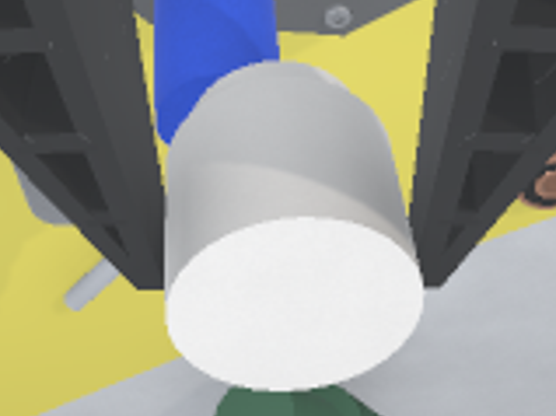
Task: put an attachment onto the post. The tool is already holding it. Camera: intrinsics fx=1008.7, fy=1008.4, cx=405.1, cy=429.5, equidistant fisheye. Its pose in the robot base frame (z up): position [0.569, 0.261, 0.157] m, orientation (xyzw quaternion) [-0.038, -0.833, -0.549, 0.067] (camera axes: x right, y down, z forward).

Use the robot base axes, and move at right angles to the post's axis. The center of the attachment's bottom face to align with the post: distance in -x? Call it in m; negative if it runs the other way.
-0.0084
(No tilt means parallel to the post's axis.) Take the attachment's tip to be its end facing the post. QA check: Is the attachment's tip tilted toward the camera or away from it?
The tip is tilted 10.7° away from the camera.
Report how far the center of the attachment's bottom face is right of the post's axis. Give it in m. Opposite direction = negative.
+0.0085
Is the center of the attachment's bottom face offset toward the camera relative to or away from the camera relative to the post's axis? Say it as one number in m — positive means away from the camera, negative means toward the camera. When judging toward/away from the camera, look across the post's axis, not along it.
+0.0011
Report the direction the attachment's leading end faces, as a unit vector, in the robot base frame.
[0.00, 0.19, -0.98]
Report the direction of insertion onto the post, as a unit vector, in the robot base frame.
[0.00, 0.00, -1.00]
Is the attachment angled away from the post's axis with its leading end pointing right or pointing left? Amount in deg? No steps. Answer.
0.4° right
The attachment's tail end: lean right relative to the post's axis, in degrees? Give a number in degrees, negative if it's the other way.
-0.4
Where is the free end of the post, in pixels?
[220, 119]
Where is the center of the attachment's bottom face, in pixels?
[275, 130]
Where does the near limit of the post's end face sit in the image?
[215, 74]
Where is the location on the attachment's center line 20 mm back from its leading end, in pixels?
[284, 214]
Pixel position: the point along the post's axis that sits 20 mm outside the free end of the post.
[228, 217]
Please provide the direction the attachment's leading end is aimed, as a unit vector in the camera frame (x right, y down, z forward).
[-0.16, -0.82, 0.55]
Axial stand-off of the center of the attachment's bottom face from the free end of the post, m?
0.0027 m
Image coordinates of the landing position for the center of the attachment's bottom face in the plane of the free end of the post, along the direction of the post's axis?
[273, 118]
